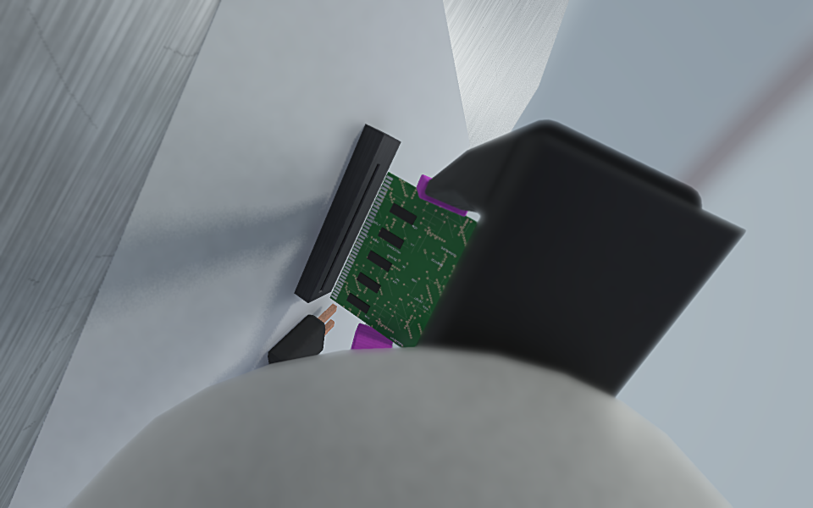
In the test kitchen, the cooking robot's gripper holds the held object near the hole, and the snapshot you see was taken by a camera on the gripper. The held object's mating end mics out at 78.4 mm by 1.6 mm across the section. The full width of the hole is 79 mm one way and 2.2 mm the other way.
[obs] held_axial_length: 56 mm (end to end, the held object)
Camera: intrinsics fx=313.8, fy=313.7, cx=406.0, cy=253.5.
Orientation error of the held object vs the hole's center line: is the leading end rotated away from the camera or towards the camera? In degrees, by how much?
0°
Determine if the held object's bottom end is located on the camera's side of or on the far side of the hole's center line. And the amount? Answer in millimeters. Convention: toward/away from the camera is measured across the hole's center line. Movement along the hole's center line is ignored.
0.0 mm
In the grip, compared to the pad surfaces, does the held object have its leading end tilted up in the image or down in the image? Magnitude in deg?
Up, 4°
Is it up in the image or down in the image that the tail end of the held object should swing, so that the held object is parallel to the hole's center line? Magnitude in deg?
0°
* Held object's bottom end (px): (357, 239)
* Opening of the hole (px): (347, 232)
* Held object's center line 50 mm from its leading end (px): (436, 289)
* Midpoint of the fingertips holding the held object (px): (403, 267)
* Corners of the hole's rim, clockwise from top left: (376, 167), (378, 167), (322, 289), (320, 290)
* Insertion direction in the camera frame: [-0.83, -0.52, 0.21]
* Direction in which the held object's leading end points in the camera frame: [-0.83, -0.52, 0.21]
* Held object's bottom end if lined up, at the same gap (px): (357, 239)
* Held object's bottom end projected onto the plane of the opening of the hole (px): (347, 232)
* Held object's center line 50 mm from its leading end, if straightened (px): (436, 290)
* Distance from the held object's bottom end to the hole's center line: 0.0 mm
